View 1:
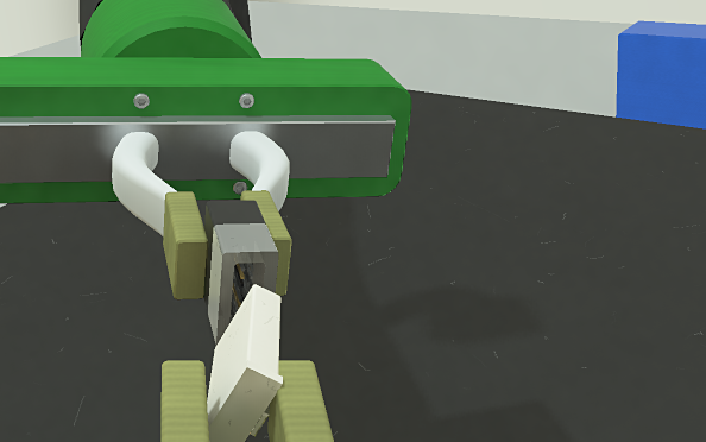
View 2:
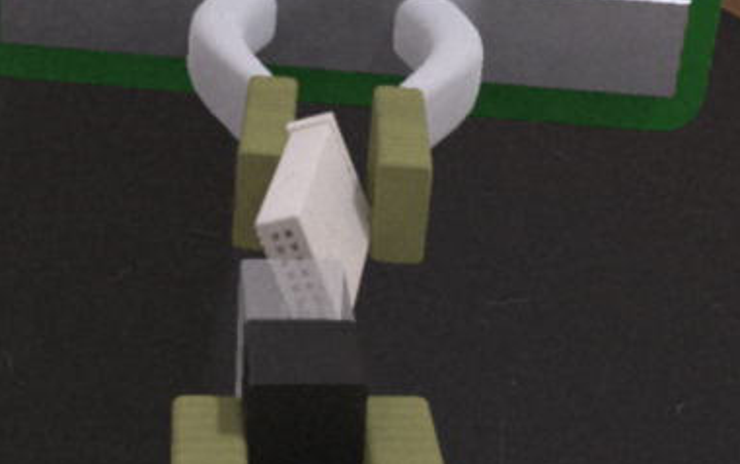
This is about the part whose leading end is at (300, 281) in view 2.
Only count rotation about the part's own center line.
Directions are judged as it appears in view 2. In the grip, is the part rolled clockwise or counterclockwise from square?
Counterclockwise

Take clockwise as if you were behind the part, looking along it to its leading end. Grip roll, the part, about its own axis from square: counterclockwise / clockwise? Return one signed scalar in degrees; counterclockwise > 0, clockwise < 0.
-24

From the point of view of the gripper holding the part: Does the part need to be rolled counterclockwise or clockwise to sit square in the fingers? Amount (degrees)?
24° counterclockwise

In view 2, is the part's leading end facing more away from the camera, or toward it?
Toward

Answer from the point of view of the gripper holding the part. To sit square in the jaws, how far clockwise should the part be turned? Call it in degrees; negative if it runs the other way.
-24
